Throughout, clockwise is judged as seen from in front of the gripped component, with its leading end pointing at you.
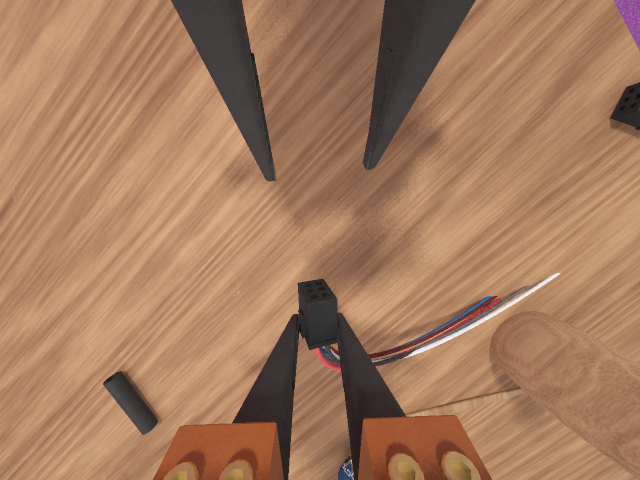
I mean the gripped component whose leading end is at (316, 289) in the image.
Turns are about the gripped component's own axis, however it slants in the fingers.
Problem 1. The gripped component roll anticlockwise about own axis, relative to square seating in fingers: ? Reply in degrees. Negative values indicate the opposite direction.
16
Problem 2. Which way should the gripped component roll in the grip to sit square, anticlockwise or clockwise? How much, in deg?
clockwise, 16°
